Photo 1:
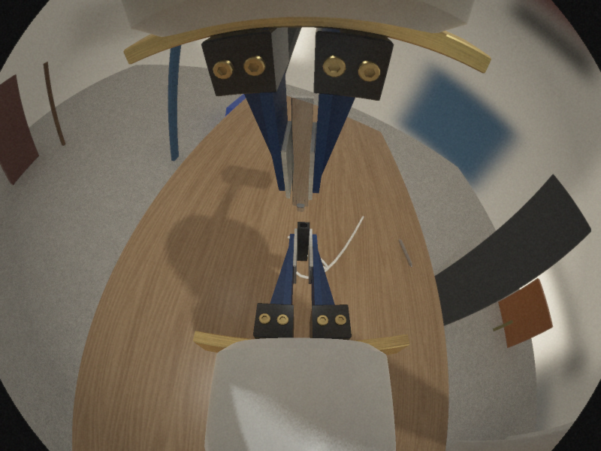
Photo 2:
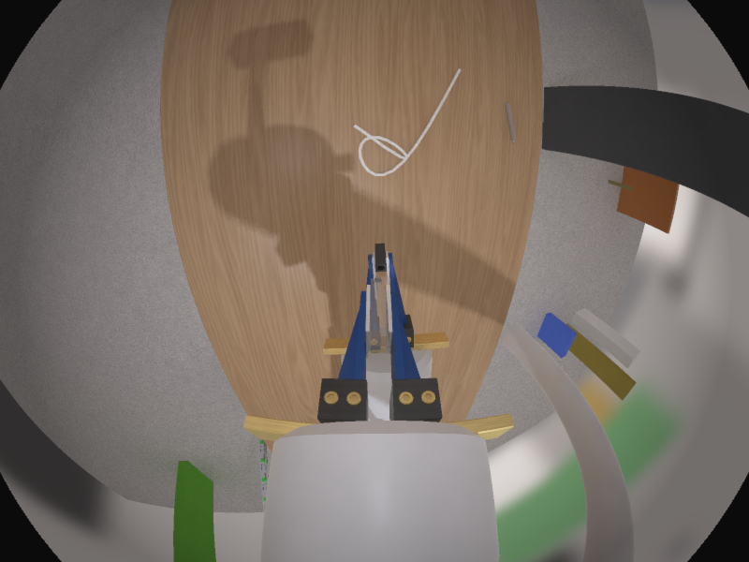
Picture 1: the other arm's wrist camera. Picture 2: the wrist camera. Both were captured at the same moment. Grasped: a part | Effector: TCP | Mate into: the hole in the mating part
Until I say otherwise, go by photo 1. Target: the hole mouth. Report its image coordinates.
x=303, y=225
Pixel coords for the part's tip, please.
x=300, y=210
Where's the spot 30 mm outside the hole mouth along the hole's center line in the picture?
x=305, y=186
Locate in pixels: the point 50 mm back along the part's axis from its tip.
x=302, y=125
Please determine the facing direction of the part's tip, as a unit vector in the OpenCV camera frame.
[-0.01, 0.64, 0.77]
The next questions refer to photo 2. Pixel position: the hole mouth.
x=380, y=268
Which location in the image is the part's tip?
x=377, y=277
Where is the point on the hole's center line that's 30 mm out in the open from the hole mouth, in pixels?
x=382, y=291
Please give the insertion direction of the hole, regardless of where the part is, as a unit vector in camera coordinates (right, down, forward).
[0.00, -0.48, 0.88]
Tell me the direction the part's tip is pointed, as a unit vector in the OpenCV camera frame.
[0.00, -0.48, 0.88]
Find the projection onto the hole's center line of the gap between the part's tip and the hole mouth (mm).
13.0 mm
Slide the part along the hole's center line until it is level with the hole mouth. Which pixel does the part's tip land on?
x=377, y=268
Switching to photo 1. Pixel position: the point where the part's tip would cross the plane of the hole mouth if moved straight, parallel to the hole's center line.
x=300, y=224
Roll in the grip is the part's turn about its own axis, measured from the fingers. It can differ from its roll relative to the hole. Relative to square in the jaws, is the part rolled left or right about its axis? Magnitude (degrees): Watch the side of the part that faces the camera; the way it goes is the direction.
Can't tell exactly from this view: somewhere between 12 deg left and 26 deg right. I'd look again from closer, or from another side.
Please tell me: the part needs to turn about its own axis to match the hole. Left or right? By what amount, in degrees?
Can't tell exactly from this view: somewhere between 6 deg left and 32 deg right. I'd look again from closer, or from another side.
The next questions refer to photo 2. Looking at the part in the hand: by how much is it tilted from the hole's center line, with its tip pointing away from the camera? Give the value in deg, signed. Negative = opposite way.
0
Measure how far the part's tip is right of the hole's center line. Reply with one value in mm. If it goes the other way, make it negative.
-2.1
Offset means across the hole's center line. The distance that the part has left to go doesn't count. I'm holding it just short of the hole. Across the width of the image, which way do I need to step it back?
To the right.
